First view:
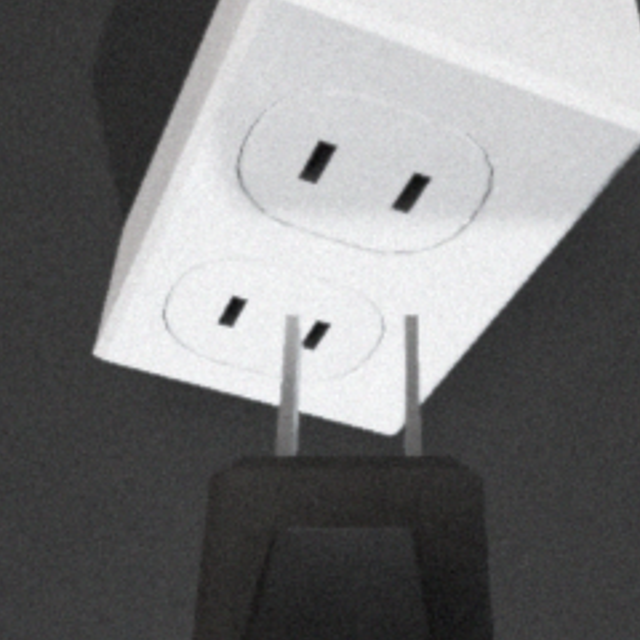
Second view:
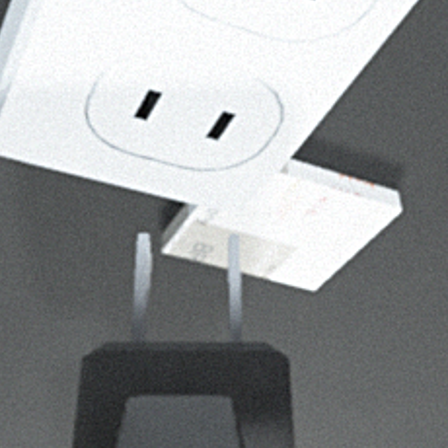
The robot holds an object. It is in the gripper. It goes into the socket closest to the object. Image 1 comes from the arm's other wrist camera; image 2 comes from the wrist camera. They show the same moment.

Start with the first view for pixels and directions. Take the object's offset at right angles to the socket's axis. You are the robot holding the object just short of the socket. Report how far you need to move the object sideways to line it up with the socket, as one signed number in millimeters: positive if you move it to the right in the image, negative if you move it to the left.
+0.6 mm

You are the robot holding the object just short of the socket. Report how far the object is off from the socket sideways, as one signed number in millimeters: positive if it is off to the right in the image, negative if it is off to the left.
-0.6 mm

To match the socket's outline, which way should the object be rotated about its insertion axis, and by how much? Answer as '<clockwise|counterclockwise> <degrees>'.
clockwise 24

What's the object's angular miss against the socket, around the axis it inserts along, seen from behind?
24 degrees counterclockwise

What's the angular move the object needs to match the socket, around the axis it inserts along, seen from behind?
24 degrees clockwise

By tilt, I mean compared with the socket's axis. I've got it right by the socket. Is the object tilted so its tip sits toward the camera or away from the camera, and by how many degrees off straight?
Tip toward the camera, 2°

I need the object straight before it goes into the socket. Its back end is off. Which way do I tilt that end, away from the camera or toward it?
Toward the camera.

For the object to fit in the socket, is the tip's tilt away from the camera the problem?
No

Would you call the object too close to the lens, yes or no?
Yes

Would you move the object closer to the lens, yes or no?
No
